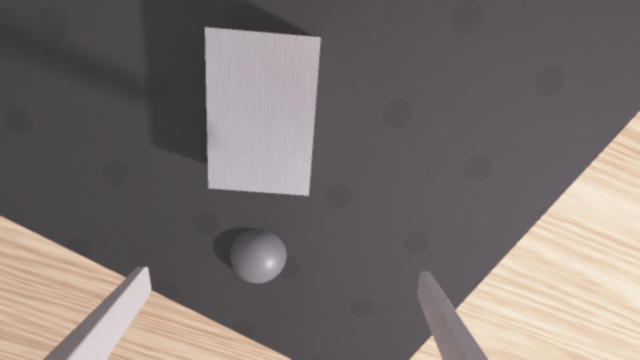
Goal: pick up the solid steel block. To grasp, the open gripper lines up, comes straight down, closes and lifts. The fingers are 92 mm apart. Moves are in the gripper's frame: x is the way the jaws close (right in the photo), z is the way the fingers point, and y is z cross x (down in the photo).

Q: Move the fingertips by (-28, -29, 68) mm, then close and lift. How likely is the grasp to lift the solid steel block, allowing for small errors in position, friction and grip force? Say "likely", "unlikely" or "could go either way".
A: could go either way

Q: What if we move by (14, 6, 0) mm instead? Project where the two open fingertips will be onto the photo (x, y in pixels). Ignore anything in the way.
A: (192, 294) and (456, 298)

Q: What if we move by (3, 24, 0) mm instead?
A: (167, 335) and (420, 339)
